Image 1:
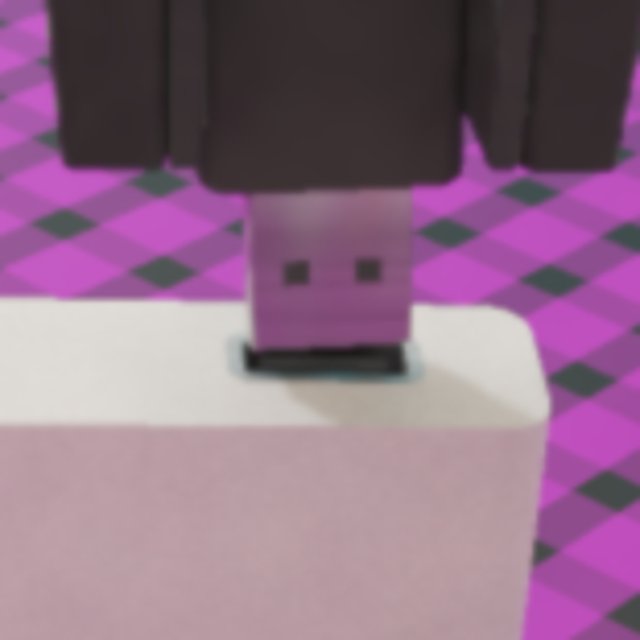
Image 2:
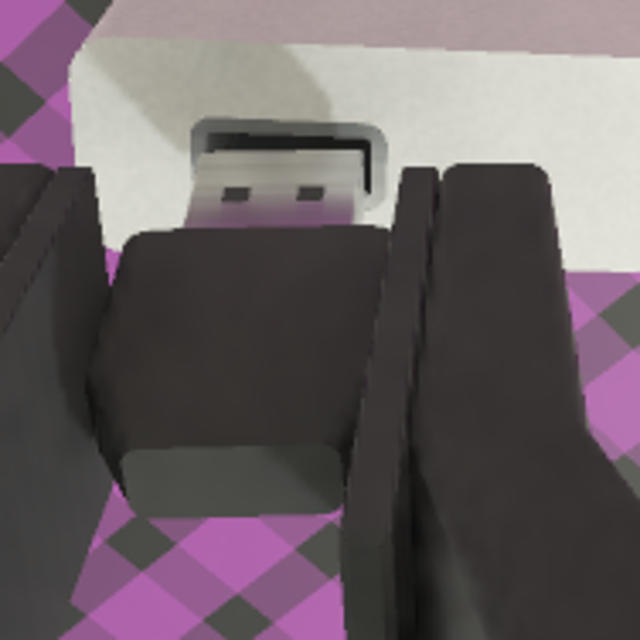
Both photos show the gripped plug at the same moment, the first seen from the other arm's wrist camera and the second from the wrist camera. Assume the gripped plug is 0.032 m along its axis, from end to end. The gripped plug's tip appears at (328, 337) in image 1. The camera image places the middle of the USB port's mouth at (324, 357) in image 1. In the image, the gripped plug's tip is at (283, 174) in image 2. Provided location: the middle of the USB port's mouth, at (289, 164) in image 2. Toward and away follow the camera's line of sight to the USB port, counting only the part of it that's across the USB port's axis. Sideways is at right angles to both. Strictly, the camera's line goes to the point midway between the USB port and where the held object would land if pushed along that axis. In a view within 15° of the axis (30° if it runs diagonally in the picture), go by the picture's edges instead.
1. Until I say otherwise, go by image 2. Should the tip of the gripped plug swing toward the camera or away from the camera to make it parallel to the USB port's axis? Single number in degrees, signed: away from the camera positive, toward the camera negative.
8
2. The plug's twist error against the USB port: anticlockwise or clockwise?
The twist error is anticlockwise.
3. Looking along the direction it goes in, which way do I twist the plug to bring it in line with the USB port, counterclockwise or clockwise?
Twist it 3° clockwise.
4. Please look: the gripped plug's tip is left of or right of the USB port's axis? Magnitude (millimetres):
0.2 mm left
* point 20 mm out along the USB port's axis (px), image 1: (340, 100)
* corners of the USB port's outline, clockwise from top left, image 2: (205, 131), (371, 138), (371, 196), (208, 190)
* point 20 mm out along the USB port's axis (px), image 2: (245, 296)
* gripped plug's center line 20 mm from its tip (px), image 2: (255, 350)
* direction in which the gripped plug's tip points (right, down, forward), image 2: [-0.04, -0.55, 0.83]
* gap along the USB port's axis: 1.7 mm
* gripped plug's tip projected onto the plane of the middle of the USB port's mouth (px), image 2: (286, 164)
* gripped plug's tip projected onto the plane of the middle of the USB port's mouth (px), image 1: (327, 357)
